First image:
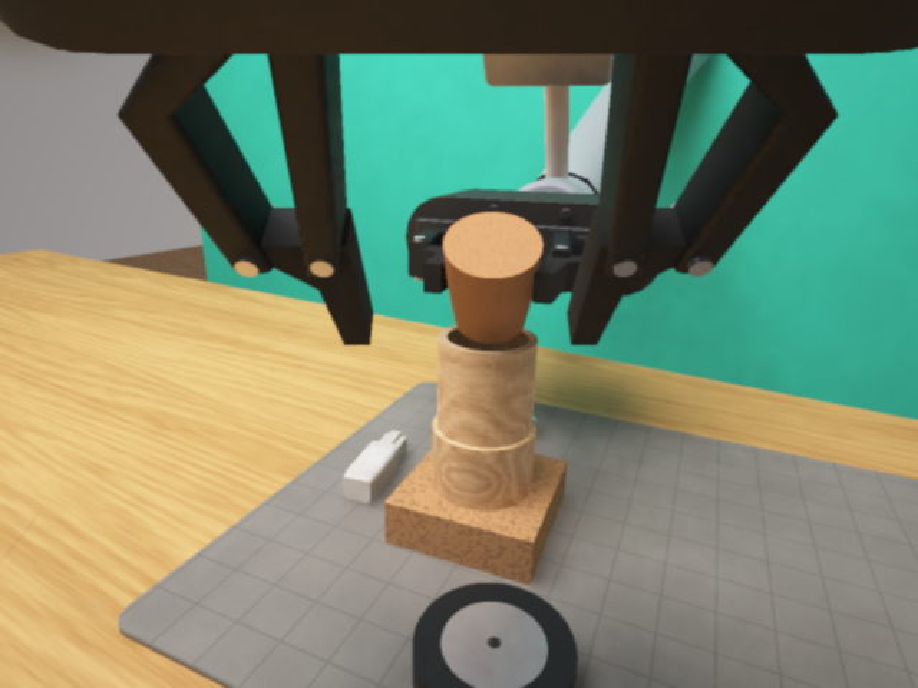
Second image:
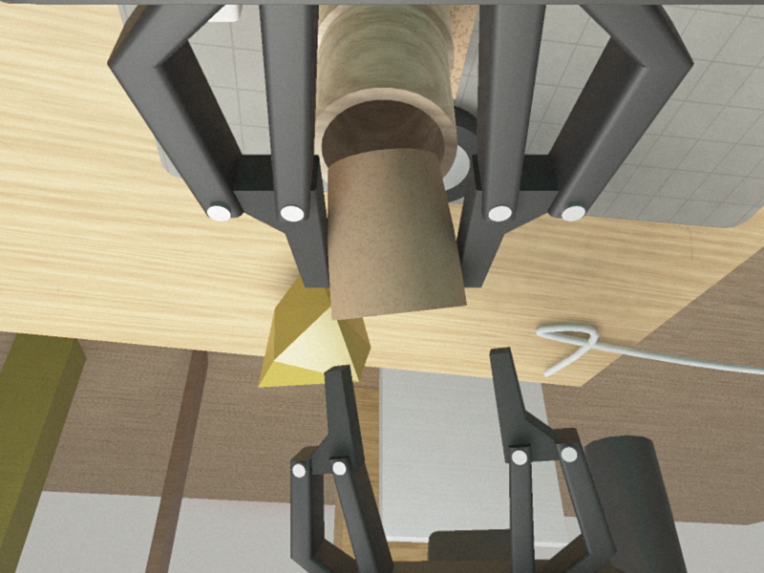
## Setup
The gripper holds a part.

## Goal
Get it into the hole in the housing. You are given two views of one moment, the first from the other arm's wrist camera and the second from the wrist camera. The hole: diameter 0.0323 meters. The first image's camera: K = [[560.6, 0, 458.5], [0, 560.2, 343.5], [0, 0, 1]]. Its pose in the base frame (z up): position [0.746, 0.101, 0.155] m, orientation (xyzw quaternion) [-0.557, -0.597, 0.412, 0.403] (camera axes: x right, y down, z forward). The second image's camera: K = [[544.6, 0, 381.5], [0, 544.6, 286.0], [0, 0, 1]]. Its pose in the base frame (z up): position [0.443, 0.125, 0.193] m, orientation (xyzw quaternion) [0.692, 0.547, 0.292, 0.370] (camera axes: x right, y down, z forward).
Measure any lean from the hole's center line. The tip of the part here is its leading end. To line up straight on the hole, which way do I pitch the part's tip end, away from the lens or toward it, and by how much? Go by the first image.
Toward the lens, 32°
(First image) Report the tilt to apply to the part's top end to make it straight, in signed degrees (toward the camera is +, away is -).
-32°
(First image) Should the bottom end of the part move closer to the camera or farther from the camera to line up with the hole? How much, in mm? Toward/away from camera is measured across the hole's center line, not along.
2.2 mm closer
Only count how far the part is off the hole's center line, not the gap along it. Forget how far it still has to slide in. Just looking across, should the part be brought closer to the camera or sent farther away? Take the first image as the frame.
closer
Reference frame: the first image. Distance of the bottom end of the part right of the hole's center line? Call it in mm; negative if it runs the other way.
+0.5
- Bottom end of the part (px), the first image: x=490, y=316
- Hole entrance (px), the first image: x=488, y=336
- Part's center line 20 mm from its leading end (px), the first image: x=491, y=279
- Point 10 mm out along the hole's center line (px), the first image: x=489, y=312
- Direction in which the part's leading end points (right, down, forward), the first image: [0.02, 0.63, 0.78]
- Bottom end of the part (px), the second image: x=382, y=166
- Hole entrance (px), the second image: x=383, y=151
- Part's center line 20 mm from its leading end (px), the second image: x=391, y=245
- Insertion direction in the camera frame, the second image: [0.00, -0.83, 0.55]
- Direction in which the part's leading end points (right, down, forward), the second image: [-0.11, -0.99, 0.05]
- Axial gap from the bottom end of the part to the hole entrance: 7.7 mm
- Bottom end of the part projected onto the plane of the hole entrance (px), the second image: x=382, y=144
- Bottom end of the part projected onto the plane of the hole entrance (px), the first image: x=489, y=335
